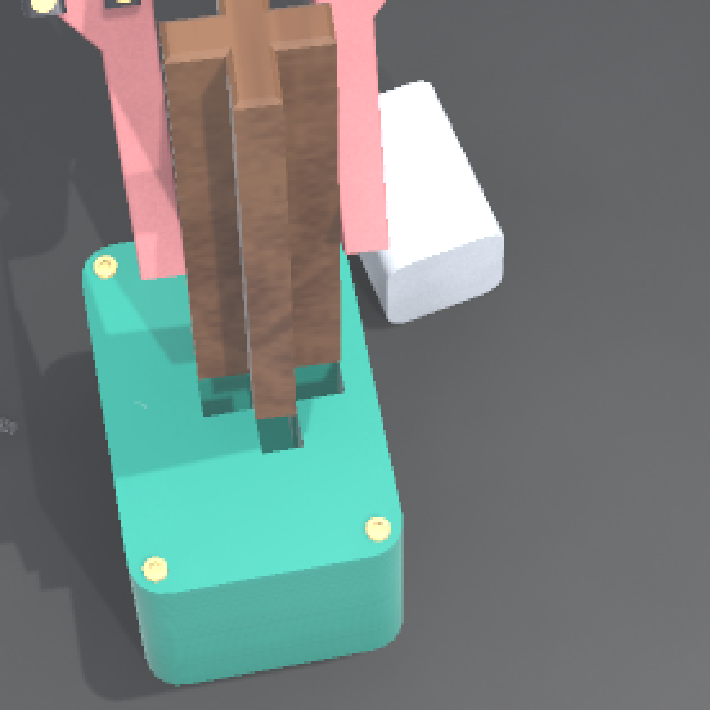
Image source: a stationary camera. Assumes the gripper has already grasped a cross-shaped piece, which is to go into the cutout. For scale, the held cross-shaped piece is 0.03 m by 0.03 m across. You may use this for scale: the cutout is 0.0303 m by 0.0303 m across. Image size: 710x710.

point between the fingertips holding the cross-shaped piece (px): (263, 255)
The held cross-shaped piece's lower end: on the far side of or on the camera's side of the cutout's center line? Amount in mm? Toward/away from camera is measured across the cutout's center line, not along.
far side, 2 mm
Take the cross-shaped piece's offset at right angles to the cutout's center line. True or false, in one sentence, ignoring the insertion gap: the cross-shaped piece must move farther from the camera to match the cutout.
False, it must not move farther from the camera.
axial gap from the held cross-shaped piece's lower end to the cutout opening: 12 mm
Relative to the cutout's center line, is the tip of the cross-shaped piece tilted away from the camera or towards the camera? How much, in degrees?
away, 1°
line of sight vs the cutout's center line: 26°
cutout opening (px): (270, 386)
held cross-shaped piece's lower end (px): (267, 354)
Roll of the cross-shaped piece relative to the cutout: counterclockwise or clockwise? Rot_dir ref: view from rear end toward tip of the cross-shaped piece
clockwise
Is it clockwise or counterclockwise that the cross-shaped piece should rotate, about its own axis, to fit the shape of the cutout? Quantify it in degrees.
counterclockwise, 3°
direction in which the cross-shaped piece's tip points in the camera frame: [0.00, 0.51, 0.86]
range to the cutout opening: 65.3 cm
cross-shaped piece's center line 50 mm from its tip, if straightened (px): (257, 240)
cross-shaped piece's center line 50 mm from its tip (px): (260, 242)
